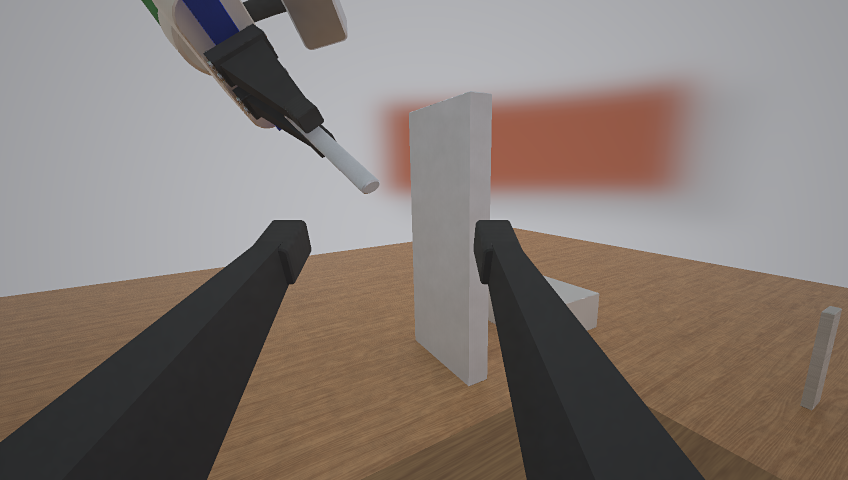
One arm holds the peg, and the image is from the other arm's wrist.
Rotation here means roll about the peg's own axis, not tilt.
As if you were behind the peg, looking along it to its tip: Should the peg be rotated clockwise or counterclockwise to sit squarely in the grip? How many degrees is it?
17 degrees clockwise
